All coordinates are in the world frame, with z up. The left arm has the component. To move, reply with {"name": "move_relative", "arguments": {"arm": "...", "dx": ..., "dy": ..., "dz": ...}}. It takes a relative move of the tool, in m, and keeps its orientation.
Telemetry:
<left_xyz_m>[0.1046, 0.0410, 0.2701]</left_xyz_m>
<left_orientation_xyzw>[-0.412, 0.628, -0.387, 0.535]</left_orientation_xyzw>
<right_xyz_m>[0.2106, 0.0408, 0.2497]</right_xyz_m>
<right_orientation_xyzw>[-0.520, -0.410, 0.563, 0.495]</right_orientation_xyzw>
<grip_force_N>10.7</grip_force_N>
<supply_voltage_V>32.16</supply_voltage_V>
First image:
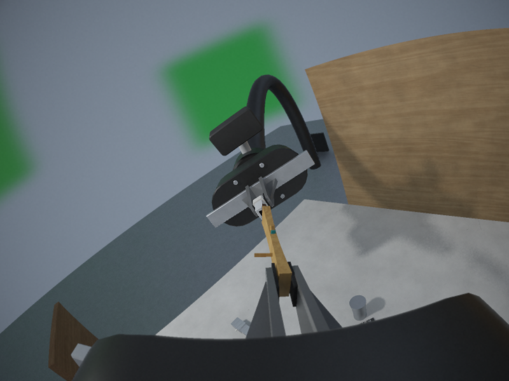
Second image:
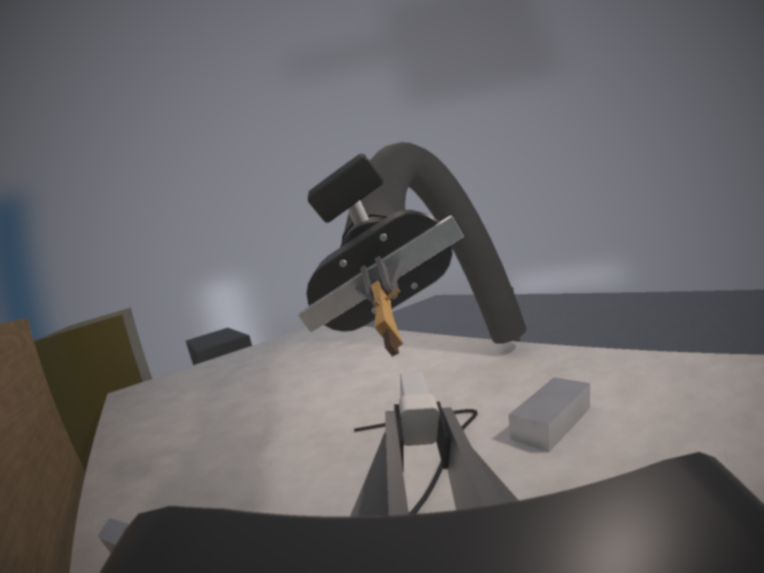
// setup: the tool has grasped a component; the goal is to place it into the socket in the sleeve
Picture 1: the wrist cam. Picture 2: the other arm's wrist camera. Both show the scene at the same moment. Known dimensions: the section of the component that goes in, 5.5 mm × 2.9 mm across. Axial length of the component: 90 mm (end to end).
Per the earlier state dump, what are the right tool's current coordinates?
[0.2106, 0.0408, 0.2497]
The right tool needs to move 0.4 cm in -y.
{"name": "move_relative", "arguments": {"arm": "right", "dx": 0.0000, "dy": -0.0040, "dz": 0.0000}}
